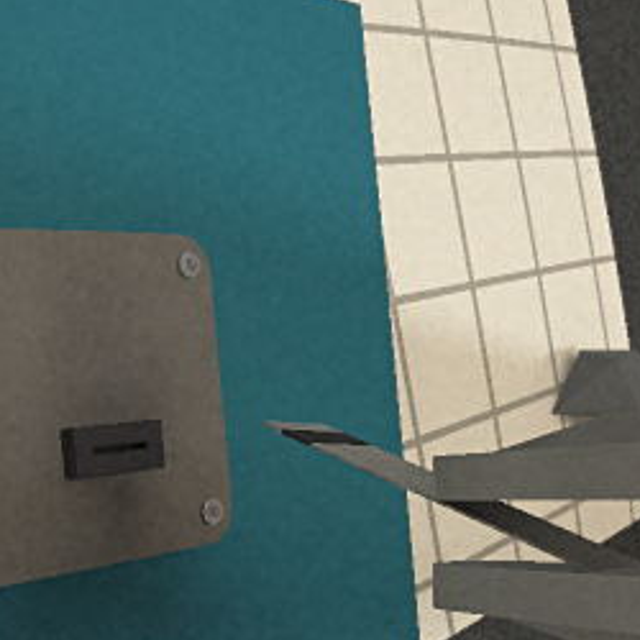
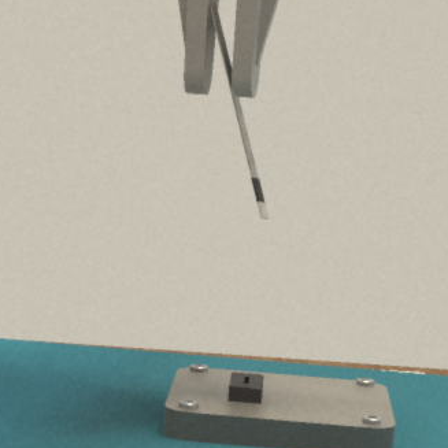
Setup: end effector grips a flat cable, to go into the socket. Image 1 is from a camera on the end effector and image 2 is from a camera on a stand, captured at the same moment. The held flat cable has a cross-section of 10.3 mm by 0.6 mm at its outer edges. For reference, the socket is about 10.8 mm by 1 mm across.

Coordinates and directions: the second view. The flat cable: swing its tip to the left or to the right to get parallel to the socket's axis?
left

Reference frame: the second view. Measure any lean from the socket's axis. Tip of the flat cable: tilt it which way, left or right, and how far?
18° to the left

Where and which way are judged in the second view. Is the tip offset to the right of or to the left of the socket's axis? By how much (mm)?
right, 1.3 mm

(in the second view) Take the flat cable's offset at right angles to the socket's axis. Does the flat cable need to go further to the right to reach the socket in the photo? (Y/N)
N

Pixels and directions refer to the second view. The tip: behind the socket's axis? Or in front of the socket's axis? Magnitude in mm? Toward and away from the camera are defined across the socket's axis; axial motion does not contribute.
behind, 1.3 mm

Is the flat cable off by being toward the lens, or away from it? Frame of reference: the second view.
Away from the lens, 1.3 mm.

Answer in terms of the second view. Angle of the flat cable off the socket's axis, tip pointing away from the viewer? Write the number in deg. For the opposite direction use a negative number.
-9

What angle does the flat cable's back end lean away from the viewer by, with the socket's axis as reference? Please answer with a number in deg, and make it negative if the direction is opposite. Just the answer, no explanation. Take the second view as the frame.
9

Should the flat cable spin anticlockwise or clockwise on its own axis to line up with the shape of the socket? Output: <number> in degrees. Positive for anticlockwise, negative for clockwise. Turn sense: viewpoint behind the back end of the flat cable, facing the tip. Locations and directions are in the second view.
6

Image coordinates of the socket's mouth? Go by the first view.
(122, 448)

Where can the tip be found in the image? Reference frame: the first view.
(294, 424)

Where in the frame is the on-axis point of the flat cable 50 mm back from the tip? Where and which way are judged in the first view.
(588, 554)

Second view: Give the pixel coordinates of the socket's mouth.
(246, 379)

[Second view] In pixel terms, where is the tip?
(264, 218)

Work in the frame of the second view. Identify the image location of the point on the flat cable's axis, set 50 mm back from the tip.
(216, 19)

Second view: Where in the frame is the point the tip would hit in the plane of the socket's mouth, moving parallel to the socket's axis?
(252, 378)

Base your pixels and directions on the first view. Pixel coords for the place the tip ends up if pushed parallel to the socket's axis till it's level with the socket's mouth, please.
(114, 440)
